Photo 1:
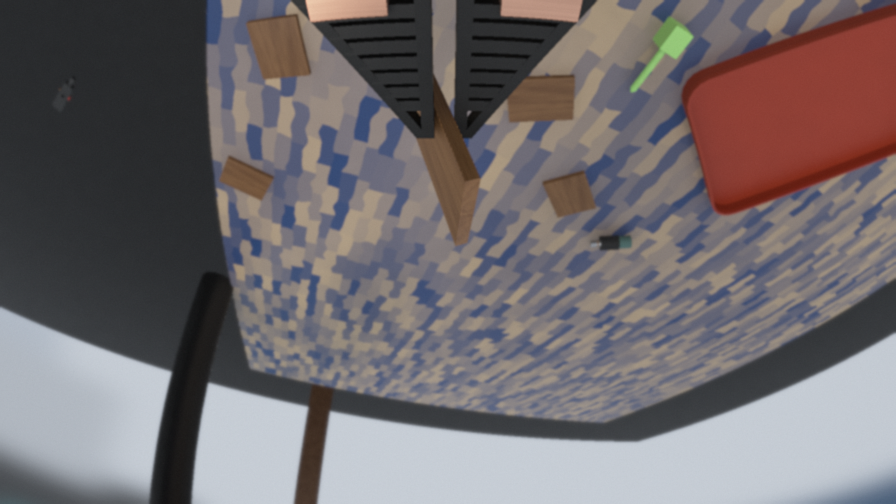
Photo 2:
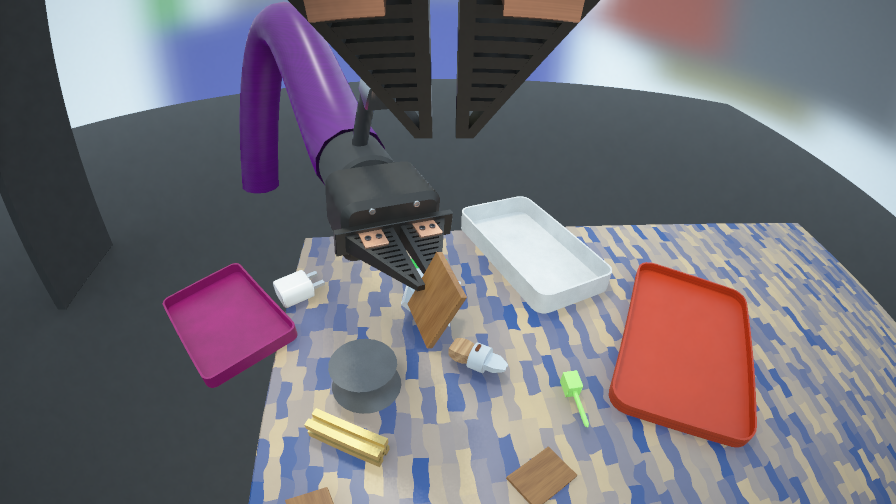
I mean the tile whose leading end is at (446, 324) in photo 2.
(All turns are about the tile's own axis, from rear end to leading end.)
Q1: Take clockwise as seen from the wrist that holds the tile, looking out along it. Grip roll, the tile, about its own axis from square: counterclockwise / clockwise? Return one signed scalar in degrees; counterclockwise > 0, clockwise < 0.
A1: +18

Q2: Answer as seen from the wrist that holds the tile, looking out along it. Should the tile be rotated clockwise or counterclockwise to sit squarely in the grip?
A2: Clockwise

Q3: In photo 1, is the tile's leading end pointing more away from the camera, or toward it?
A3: Away

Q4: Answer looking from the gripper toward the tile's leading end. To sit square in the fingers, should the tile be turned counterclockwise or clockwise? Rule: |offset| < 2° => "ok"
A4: Clockwise
